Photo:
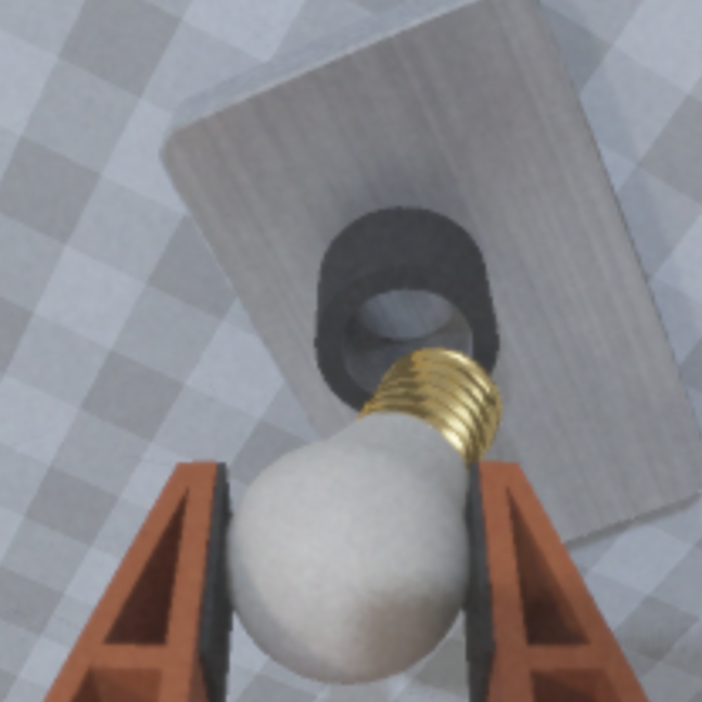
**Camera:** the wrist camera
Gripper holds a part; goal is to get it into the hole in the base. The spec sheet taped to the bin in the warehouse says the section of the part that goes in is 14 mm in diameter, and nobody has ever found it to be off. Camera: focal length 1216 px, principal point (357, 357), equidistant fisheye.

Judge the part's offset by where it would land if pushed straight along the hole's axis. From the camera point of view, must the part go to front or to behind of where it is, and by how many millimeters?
To front, 4.2 mm
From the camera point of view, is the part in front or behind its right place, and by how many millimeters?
Behind, 4.2 mm
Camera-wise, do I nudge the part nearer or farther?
nearer
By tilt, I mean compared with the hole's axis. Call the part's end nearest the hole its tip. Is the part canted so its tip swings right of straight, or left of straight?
Right
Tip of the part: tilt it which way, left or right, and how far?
21° to the left
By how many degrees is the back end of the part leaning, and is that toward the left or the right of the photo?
21°, toward the left.
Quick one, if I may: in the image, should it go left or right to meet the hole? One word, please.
left
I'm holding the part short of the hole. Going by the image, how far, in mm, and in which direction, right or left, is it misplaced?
3.7 mm, right
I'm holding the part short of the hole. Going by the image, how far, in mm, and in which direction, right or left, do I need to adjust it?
3.7 mm, left
